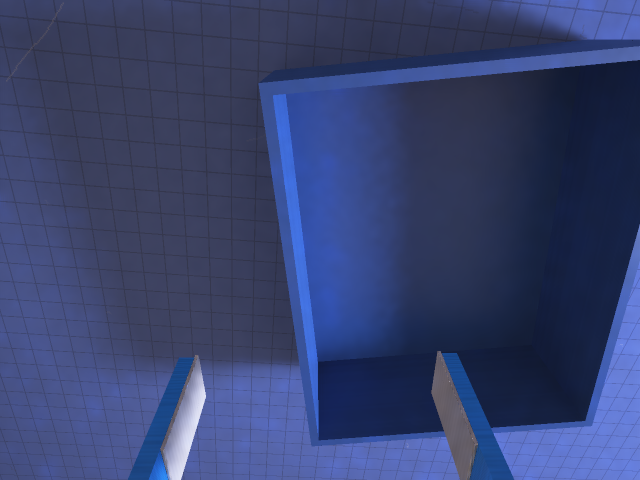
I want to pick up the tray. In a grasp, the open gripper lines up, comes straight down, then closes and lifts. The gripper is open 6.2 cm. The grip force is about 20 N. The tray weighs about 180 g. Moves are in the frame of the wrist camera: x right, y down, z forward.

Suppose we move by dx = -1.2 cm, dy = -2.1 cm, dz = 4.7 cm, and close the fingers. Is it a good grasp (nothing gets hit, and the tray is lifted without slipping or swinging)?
No.

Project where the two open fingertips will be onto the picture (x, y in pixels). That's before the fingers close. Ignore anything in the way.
[204, 279] and [367, 277]

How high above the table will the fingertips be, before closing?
6.1 cm
